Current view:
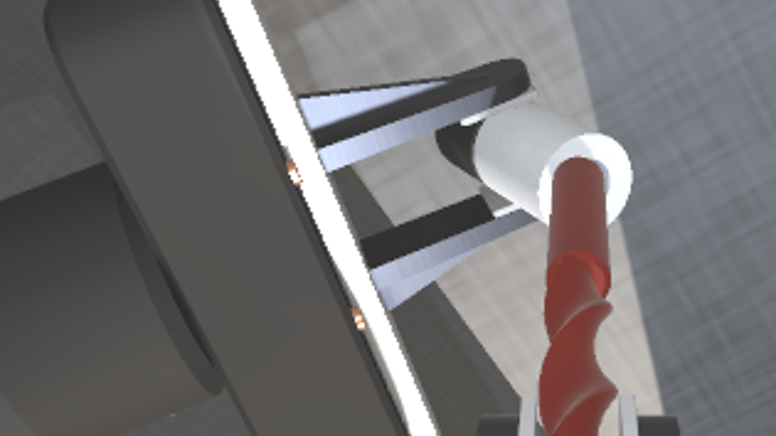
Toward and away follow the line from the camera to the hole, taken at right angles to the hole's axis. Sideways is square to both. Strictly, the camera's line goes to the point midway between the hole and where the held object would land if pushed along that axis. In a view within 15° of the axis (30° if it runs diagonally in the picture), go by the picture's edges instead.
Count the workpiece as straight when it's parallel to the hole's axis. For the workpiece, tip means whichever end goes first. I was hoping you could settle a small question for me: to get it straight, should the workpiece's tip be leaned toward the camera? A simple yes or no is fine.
Yes
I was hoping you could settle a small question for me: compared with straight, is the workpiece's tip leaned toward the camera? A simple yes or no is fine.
No
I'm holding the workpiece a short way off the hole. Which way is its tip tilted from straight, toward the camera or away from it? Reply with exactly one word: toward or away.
away
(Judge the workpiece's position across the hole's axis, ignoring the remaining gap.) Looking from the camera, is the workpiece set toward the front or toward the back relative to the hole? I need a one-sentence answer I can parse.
It is set toward the front.
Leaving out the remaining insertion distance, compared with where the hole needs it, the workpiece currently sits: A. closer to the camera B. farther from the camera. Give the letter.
A
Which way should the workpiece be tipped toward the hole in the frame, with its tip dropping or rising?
dropping
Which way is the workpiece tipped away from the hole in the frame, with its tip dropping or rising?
rising
